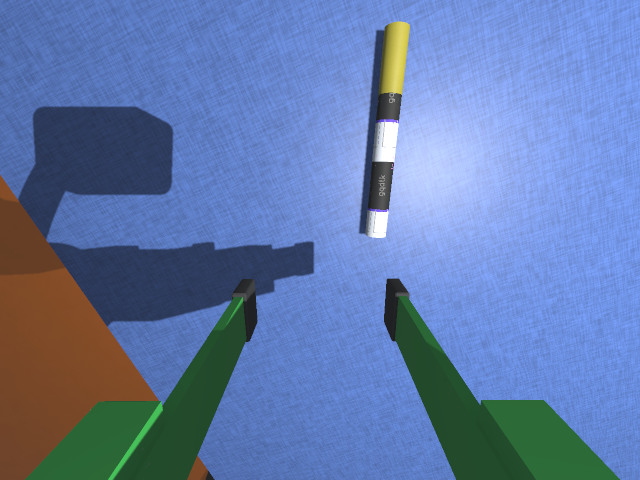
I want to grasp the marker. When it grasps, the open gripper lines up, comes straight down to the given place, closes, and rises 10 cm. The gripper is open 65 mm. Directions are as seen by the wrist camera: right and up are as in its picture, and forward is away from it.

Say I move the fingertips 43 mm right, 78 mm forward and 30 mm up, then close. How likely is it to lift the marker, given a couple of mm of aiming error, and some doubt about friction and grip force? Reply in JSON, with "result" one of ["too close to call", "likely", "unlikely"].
{"result": "likely"}
